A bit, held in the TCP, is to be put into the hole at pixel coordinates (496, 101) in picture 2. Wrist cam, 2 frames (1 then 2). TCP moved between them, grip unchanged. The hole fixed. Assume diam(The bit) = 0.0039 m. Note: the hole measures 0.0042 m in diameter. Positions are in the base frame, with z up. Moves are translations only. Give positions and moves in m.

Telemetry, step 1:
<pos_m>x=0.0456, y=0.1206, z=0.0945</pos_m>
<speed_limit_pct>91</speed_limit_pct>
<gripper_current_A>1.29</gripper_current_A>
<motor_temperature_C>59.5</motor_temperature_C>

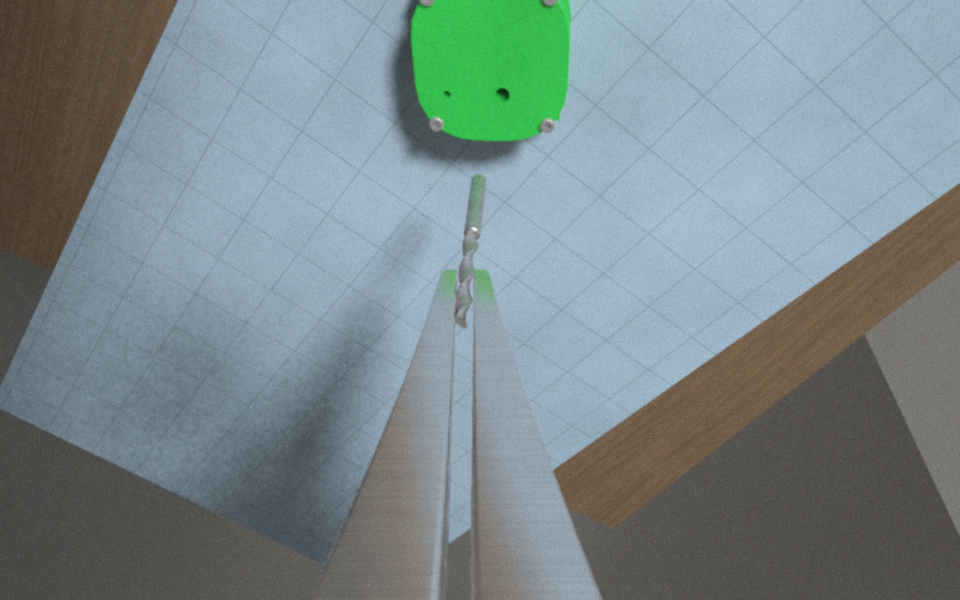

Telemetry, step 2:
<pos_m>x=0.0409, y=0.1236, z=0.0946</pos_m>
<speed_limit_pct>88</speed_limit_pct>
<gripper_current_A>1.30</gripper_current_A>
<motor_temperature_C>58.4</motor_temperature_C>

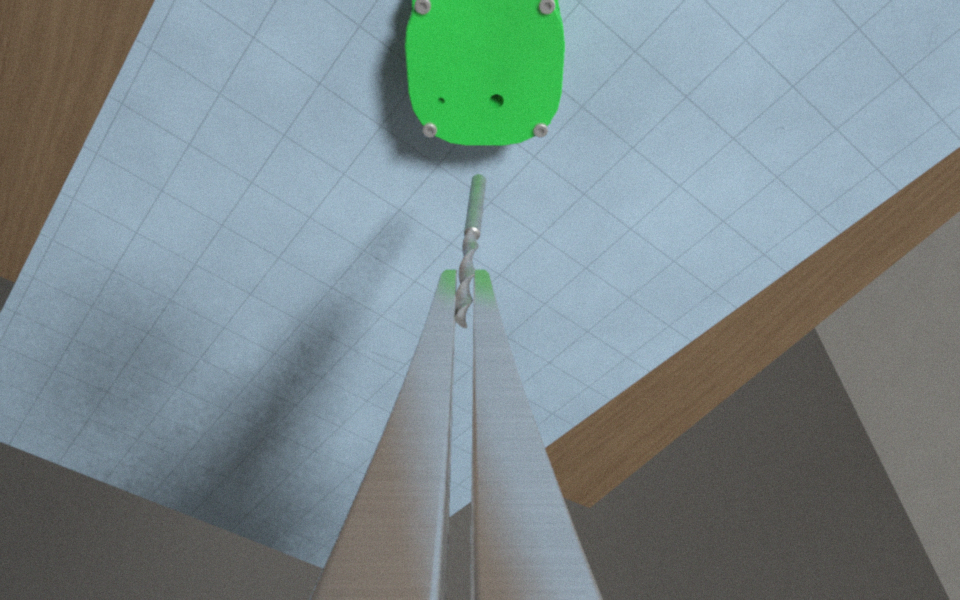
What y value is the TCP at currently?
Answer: 0.1236 m
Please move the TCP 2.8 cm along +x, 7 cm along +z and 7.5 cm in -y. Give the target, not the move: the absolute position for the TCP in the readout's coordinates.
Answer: x=0.0689, y=0.0486, z=0.1646
